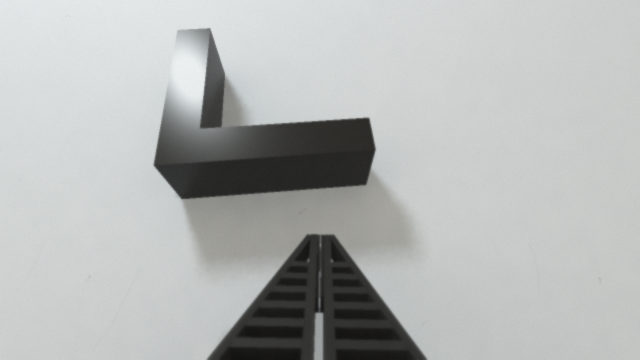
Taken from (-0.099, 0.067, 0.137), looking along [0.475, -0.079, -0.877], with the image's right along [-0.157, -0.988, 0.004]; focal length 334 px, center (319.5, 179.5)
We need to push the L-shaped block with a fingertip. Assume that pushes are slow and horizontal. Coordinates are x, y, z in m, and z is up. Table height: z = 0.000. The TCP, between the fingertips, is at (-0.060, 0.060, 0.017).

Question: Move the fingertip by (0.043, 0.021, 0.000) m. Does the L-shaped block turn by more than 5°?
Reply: No

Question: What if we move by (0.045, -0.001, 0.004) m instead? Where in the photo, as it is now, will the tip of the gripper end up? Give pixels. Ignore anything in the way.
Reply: (307, 139)

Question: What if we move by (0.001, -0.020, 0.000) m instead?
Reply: (371, 230)
